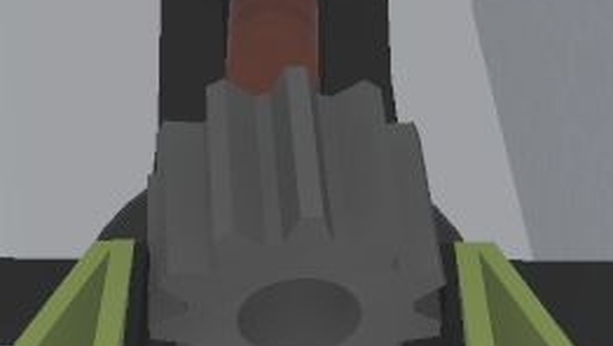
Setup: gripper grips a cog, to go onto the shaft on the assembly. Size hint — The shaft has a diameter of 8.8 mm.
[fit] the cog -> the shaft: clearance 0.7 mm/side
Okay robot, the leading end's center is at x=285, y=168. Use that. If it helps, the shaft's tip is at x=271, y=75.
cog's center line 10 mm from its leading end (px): x=293, y=254
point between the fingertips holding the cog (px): x=294, y=268
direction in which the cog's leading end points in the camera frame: [-0.07, -0.76, 0.65]
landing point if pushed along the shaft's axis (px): x=286, y=75
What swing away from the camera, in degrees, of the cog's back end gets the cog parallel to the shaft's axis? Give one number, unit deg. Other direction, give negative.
-5
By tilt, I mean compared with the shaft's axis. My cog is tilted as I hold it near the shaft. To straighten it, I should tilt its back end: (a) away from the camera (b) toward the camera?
b
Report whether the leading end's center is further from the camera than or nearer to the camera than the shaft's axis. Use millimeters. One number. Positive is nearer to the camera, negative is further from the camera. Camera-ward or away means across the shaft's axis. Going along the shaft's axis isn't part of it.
0.0
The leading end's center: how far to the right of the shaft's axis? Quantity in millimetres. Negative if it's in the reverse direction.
1.4
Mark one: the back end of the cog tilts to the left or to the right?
right
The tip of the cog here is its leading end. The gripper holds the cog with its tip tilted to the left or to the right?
The tip is tilted to the left.
